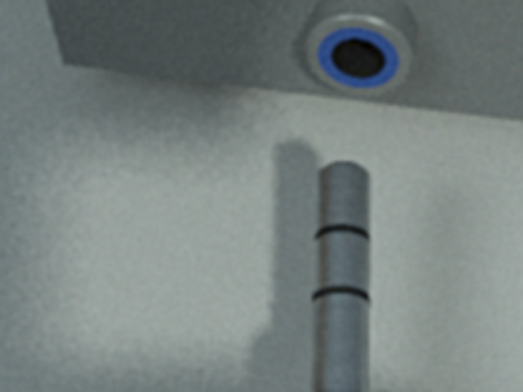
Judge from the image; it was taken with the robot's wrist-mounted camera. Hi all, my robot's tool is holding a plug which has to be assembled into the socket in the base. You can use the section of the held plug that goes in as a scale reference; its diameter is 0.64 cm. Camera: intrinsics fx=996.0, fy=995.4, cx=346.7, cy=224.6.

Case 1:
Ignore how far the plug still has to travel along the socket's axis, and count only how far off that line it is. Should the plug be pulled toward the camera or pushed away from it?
pulled
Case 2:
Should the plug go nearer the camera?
Yes
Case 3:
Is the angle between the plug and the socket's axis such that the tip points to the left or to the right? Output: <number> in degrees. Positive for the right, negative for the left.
-8.1
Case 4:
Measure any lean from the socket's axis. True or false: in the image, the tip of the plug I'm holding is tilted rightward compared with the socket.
False
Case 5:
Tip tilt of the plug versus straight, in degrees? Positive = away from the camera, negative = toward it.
-6.2°
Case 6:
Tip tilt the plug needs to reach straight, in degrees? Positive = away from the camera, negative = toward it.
+6.2°
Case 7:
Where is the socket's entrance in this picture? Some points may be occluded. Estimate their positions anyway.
(358,58)
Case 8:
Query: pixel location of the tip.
(343,170)
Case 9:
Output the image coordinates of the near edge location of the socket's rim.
(362,38)
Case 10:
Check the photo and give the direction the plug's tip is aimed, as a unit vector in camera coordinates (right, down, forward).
[0.02, -0.87, 0.49]
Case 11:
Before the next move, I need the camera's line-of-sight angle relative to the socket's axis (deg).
44.7
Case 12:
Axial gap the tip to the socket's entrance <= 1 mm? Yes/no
no
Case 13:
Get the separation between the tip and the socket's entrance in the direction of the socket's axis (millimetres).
18
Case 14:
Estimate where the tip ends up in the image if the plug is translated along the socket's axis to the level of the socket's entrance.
(364,65)
